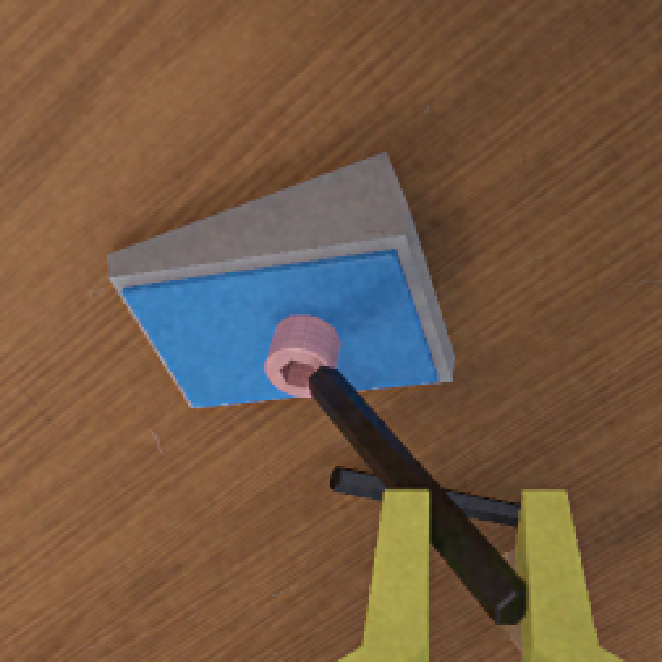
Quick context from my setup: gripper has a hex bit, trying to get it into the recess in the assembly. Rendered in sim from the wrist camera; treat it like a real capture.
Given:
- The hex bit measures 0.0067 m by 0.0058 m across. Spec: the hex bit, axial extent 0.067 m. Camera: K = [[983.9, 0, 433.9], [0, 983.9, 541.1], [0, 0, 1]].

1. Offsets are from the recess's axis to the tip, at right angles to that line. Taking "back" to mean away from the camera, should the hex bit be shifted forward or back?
back
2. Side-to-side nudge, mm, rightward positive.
-4.3 mm
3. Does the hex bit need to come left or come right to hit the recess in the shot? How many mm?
Left, 4.3 mm
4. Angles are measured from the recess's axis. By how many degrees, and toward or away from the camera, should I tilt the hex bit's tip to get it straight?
23.9 degrees, toward the camera.
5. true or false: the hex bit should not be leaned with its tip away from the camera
true
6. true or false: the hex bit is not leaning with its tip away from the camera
false
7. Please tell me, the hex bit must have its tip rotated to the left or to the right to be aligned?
To the right.
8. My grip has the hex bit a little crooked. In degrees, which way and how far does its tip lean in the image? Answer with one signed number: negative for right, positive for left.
28.1°
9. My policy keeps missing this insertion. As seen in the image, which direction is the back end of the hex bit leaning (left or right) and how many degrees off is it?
Right, 28.1 degrees
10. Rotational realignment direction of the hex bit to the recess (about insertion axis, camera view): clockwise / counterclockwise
counterclockwise
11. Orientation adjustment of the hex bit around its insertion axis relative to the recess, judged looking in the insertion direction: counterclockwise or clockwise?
counterclockwise
